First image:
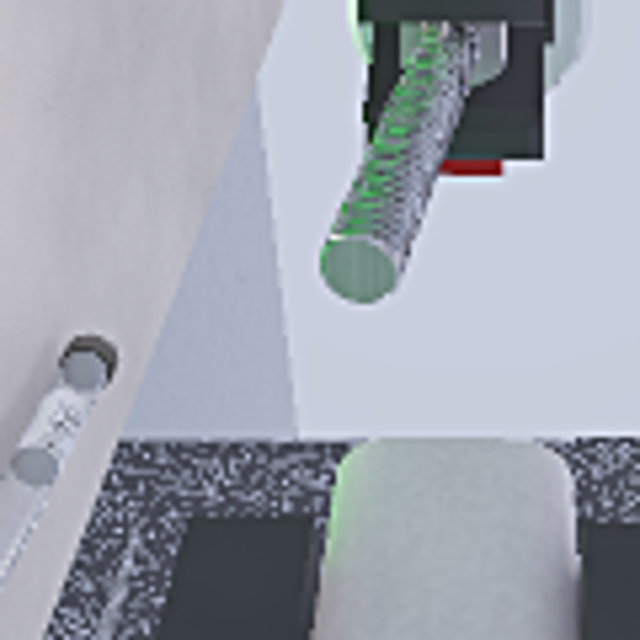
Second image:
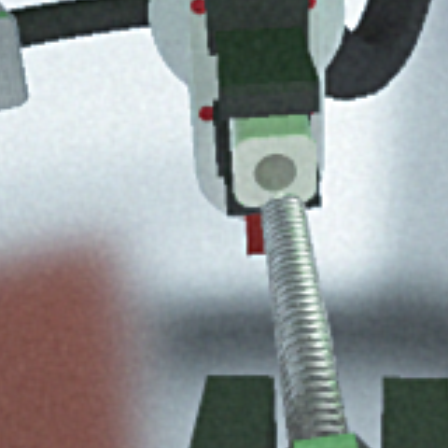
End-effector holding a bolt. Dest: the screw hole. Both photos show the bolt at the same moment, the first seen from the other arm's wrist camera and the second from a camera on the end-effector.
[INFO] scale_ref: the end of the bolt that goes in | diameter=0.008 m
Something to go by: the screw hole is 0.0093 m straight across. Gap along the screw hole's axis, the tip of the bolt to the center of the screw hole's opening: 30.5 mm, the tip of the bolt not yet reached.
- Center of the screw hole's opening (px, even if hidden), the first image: (456, 528)
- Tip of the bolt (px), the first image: (358, 271)
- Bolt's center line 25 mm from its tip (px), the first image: (412, 137)
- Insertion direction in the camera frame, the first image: [-0.02, 0.42, -0.91]
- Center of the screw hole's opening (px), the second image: (275, 172)
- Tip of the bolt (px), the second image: (283, 209)
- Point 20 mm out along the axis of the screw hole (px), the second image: (283, 224)
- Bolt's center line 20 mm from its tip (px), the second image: (296, 295)
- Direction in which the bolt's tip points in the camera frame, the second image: [-0.19, -0.52, 0.84]
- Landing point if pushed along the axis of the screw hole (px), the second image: (269, 131)
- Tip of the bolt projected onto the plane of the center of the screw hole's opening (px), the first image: (320, 518)

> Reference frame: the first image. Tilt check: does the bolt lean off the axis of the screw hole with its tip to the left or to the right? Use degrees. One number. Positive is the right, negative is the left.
-8

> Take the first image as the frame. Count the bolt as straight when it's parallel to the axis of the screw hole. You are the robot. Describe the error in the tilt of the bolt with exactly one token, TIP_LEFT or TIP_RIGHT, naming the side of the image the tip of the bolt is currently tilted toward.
TIP_LEFT

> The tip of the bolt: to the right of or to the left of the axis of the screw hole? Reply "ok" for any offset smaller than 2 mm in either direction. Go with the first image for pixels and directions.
Left

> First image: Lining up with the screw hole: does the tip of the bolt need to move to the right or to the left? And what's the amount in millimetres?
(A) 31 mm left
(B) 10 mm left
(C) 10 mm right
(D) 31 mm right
C
